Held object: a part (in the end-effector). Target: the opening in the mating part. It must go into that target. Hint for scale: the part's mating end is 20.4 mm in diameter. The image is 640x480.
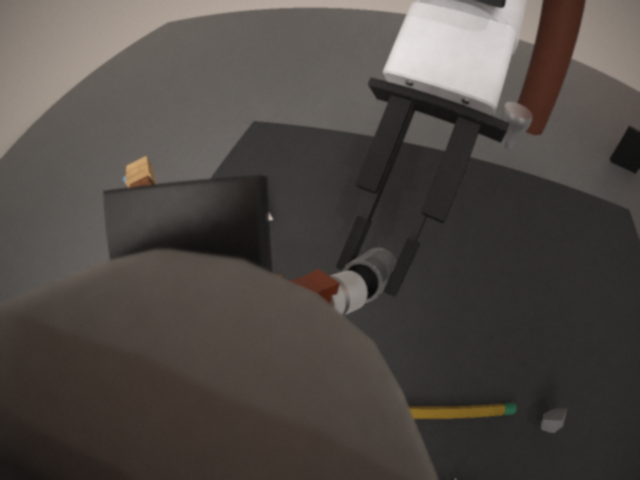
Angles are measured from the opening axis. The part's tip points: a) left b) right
b
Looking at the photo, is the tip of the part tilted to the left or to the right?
To the right.
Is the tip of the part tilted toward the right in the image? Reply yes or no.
yes
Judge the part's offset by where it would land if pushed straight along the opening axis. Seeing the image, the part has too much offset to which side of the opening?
The right
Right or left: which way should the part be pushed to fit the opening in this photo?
It should be pushed to the left.
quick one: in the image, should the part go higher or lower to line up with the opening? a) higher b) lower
b
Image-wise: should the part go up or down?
Down
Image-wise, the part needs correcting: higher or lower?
Lower
